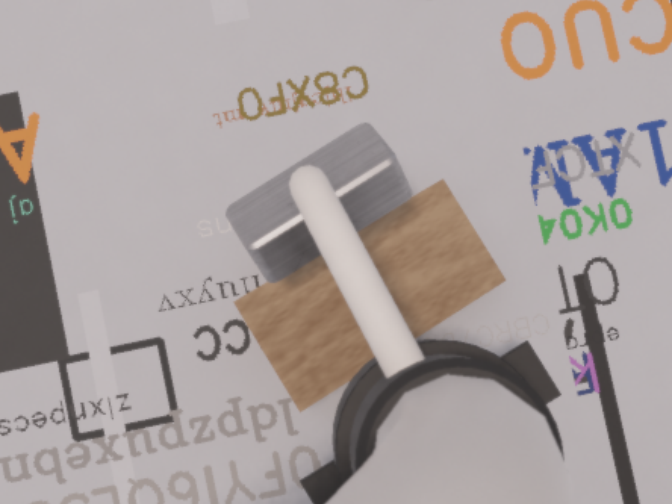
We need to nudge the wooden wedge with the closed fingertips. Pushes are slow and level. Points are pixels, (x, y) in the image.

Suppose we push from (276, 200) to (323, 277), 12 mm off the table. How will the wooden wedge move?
It slides along with almost no turn.
